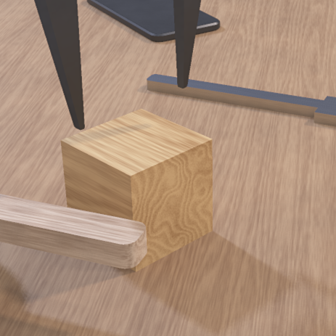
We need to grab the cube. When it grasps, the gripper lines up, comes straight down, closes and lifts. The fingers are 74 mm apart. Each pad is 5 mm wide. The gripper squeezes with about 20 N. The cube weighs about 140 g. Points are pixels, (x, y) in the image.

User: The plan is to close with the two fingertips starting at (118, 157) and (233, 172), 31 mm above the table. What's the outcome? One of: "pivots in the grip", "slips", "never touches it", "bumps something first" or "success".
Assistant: slips
